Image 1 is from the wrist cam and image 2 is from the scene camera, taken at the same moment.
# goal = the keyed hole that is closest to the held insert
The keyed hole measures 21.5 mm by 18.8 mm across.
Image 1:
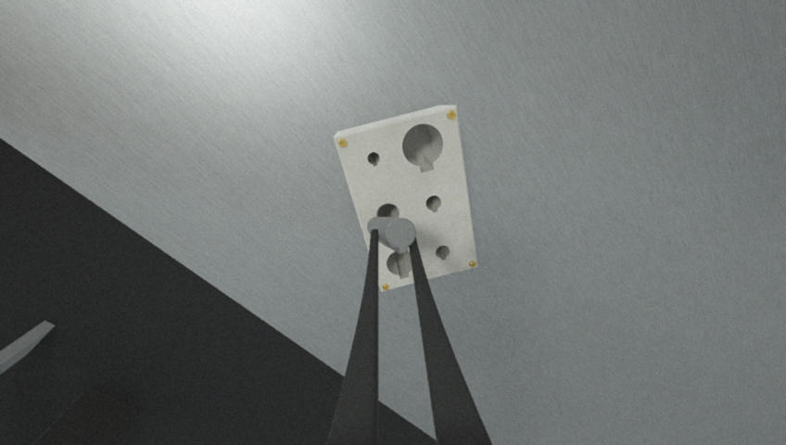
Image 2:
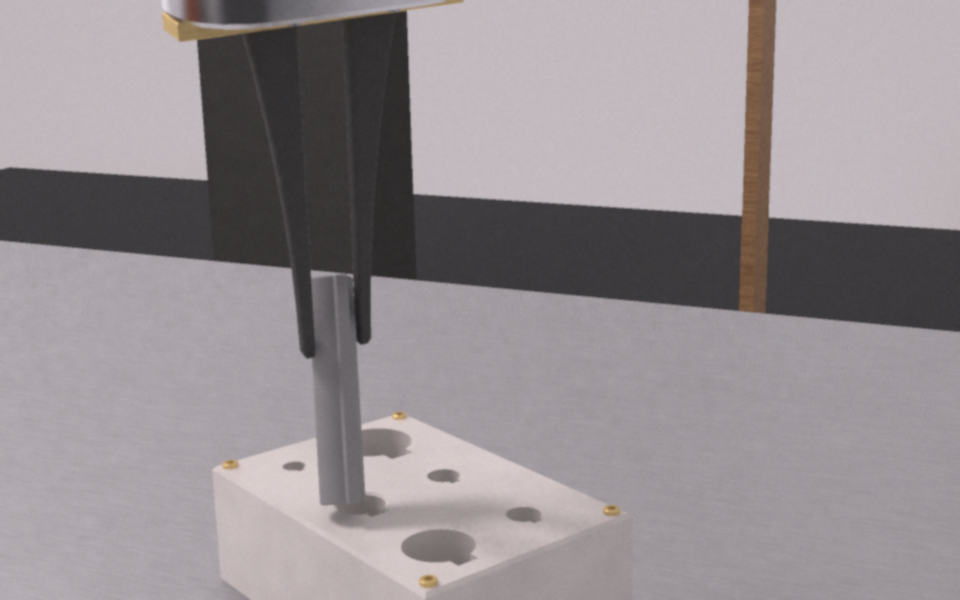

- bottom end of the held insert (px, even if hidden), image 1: (377, 226)
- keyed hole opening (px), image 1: (388, 214)
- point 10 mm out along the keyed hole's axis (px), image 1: (389, 219)
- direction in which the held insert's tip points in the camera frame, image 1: [-0.21, -0.03, 0.98]
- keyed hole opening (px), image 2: (361, 502)
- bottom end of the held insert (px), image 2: (342, 503)
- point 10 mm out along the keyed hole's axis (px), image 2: (359, 478)
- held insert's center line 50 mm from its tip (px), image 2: (335, 367)
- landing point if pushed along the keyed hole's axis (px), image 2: (343, 516)
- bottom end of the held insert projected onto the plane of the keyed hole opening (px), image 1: (376, 224)

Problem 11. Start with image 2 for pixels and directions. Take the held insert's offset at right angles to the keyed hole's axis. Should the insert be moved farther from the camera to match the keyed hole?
Yes

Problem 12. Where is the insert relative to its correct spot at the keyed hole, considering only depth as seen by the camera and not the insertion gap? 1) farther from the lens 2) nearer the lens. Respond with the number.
2

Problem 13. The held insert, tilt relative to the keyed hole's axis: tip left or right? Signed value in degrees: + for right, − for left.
+0.4

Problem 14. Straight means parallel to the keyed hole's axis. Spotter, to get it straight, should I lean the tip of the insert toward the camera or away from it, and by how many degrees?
Away from the camera, 21.6°

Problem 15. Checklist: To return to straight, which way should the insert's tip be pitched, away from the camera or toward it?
The tip should be pitched 21.6° away from the camera.

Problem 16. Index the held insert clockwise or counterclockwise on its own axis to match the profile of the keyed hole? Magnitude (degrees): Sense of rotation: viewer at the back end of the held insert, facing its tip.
counterclockwise, 9.3°

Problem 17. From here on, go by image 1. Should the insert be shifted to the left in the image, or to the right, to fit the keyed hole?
It should be shifted to the right.

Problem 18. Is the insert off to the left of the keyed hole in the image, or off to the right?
It's off to the left.
